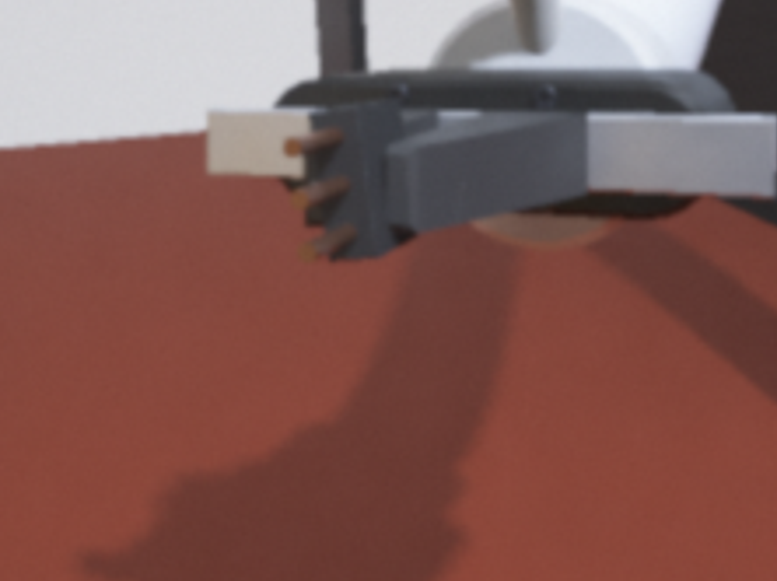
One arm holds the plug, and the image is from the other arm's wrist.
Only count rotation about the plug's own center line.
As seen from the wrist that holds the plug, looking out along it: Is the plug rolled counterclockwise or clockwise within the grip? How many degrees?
clockwise, 7.5°
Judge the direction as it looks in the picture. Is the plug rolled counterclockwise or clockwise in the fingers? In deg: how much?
counterclockwise, 7.5°
